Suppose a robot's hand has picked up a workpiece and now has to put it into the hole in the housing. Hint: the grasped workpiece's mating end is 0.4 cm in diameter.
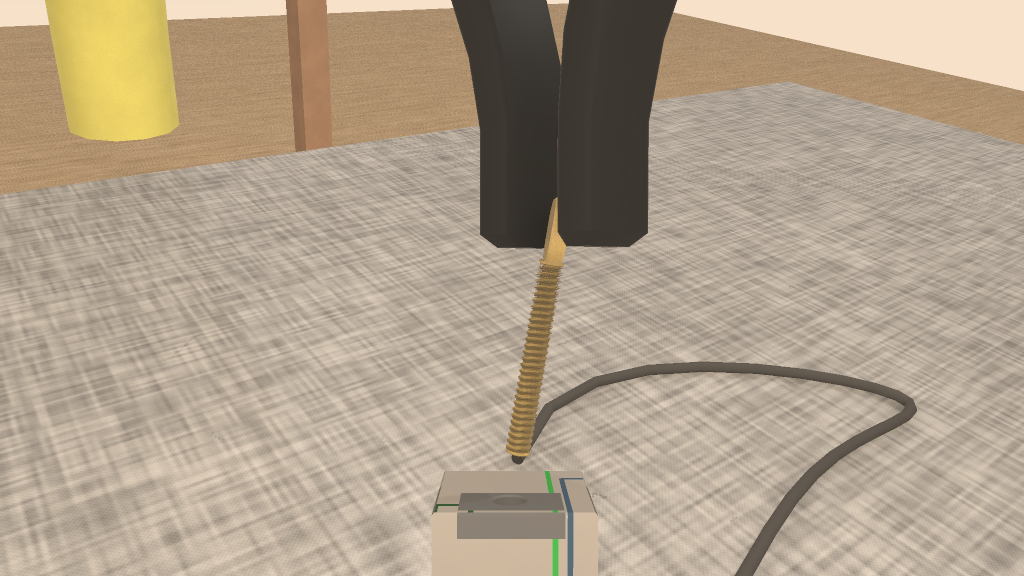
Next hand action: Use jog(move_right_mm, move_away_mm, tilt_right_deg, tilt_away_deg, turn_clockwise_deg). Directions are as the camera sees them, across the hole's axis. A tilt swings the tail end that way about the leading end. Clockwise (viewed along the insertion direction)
jog(-1.1, -3.8, -10, 4, 0)
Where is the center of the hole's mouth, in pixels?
(509, 499)
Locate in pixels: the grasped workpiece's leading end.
(517, 452)
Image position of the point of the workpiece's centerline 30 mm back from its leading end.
(551, 261)
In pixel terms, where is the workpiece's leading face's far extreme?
(517, 448)
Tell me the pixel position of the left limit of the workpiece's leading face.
(505, 450)
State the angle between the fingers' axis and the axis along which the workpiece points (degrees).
11 deg
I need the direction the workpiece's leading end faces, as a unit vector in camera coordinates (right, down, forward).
[-0.17, 0.98, 0.10]
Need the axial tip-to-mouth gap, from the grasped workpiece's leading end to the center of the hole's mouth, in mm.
6 mm
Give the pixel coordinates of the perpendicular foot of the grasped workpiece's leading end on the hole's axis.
(509, 458)
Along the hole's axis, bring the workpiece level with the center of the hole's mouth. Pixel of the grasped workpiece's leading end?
(517, 492)
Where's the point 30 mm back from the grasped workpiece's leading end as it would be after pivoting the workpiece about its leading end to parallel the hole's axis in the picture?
(518, 257)
